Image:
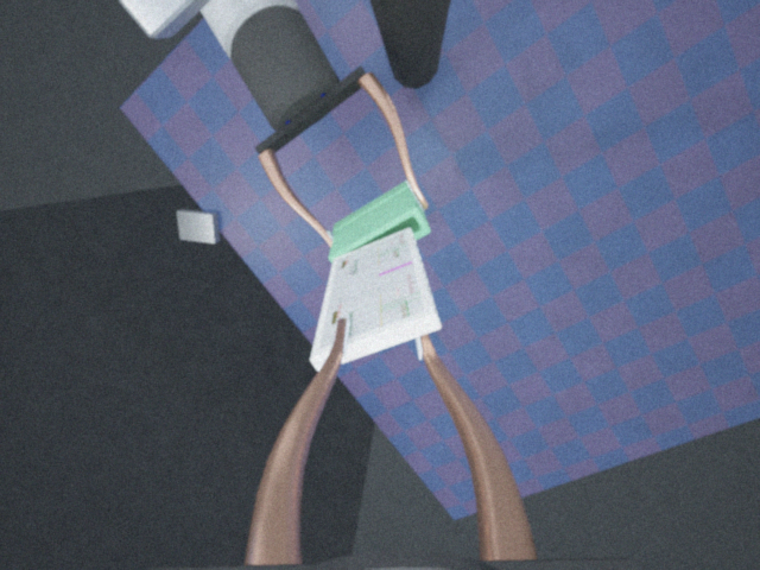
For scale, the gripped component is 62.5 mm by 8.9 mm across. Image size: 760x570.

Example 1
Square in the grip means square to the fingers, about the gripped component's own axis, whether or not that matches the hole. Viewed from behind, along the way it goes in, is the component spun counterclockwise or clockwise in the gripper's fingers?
counterclockwise
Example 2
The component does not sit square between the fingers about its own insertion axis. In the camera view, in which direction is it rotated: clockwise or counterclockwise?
Counterclockwise
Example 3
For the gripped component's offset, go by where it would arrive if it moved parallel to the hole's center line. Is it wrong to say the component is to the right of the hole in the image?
Yes
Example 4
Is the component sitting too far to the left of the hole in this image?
Yes
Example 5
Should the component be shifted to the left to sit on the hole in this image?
No
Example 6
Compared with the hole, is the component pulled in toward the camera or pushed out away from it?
Pushed out
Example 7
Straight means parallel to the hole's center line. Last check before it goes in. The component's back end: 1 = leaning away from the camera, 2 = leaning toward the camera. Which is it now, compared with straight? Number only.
2
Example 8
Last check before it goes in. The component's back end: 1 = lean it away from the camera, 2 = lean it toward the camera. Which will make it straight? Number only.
1
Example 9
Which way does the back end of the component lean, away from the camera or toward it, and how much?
Toward the camera, 4 degrees.
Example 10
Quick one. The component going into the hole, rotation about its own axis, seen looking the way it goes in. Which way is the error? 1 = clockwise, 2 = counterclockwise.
1
